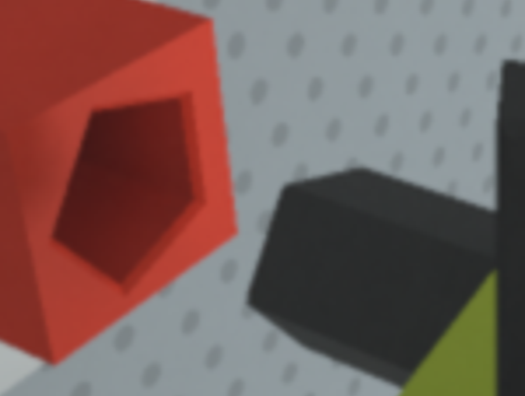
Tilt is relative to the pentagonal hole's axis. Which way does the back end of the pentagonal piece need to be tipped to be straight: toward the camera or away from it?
The back end needs to be tipped away from the camera.
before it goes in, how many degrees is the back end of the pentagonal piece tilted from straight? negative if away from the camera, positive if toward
+2.8°
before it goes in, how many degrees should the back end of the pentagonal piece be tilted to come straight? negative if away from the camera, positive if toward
-2.8°
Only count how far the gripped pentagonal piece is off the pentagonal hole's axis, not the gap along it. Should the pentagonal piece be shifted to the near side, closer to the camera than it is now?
Yes
